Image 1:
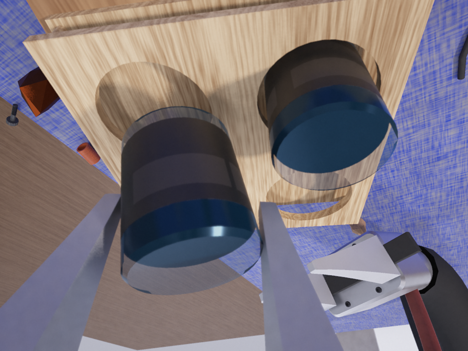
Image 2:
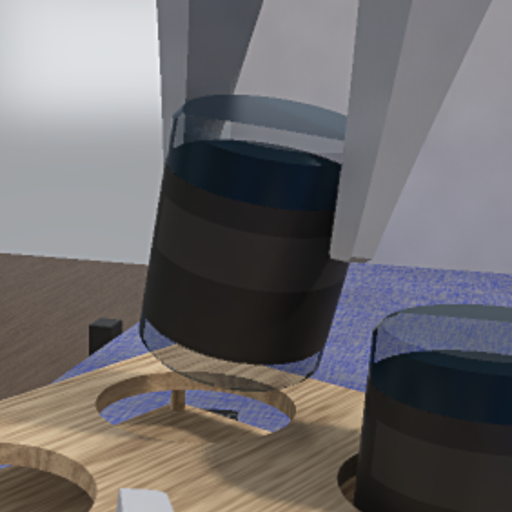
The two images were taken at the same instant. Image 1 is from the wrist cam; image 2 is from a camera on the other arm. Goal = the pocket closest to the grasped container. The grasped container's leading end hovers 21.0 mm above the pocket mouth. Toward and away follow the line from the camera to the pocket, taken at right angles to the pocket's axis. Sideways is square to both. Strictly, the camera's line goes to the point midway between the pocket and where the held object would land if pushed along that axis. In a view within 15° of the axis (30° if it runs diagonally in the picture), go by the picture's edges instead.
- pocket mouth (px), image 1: (155, 115)
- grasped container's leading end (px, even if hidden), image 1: (177, 146)
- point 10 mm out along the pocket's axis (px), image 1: (151, 127)
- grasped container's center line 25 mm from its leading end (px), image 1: (184, 188)
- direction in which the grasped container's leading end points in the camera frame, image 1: [-0.23, -0.76, 0.61]
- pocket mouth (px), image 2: (194, 403)
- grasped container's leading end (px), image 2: (227, 346)
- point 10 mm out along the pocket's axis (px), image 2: (195, 370)
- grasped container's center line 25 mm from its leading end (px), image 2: (246, 261)
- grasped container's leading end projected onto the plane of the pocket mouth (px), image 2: (224, 418)
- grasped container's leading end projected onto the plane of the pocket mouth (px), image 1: (183, 117)
